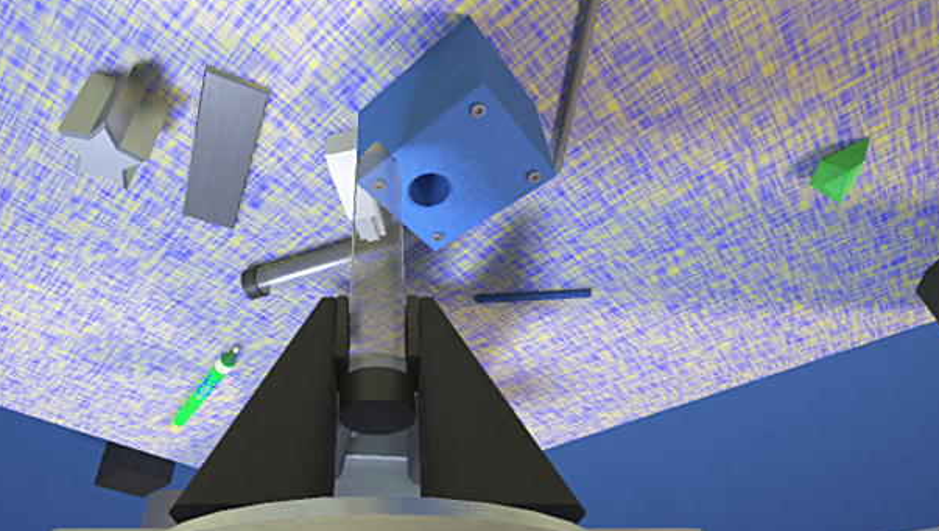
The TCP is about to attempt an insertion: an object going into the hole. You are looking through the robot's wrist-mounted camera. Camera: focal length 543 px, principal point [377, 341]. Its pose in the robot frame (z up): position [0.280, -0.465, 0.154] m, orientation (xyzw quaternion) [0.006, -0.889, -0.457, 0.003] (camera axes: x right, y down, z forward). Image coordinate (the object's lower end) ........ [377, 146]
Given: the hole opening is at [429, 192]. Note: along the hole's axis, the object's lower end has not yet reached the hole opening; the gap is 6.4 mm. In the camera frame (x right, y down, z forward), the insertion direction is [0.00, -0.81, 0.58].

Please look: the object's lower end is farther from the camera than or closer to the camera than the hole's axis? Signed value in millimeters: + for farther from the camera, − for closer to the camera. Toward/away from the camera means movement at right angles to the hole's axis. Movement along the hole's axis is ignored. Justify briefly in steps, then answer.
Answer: Tip at [377, 146], hole at [429, 192]
Gap along the axis ≈ 6.4 mm
Pushed straight in, it lands at [377, 134]
Its miss has a component of 61.5 px closer to the camera
Scale that way ≈ 2.61 px/mm
Offset = 61.5 / 2.61 = 23.6 mm
Answer: -23.6

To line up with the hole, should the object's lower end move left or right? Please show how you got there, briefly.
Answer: Tip at [377, 146], hole at [429, 192]
Gap along the axis ≈ 6.4 mm
Pushed straight in, it lands at [377, 134]
Its miss has a component of 49.2 px left
Scale that way ≈ 3.1 px/mm
Offset = 49.2 / 3.1 = 15.9 mm
Answer: Right

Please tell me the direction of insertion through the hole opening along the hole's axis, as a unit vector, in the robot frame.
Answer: [0.00, 0.00, -1.00]

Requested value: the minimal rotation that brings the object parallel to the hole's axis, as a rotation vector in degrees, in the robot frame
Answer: [0, 0, 0]

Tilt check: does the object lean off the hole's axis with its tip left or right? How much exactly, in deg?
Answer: 0°

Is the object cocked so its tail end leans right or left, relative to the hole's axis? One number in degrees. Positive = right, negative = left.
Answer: 0

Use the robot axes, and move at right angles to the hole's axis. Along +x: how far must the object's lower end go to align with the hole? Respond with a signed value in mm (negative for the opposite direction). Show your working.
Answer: Move right ≈ 15.9 mm, along [-1.00, -0.09, 0.00]
Move farther from the camera ≈ 23.6 mm, along [-0.09, 1.00, 0.00]
x: 15.9 × -1.0 + 23.6 × -0.09 = -18.0 mm
Answer: -18.0

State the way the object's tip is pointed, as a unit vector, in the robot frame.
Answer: [0.00, 0.00, -1.00]

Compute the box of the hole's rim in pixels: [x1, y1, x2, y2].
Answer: [408, 175, 450, 208]

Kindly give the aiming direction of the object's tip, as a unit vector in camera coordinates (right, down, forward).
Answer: [0.00, -0.81, 0.58]

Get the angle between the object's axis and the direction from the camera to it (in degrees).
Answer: 35

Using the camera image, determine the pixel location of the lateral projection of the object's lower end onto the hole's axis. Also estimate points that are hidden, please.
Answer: [430, 204]
